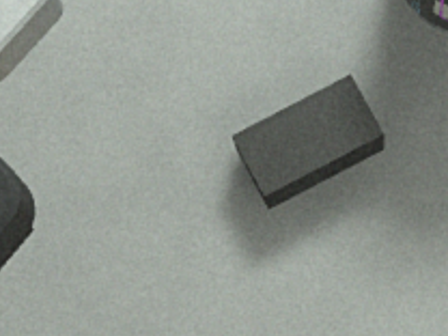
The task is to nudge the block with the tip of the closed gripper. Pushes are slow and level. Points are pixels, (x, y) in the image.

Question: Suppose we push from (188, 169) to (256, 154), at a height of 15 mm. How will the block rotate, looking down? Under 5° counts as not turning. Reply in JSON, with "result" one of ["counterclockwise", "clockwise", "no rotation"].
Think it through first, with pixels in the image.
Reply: In the image, it goes mostly right.
The center of mass is at (309, 142).
The push's line passes through the center of mass.
Pushing right, through the center of mass, slides it with almost no turn.
Answer: {"result": "no rotation"}
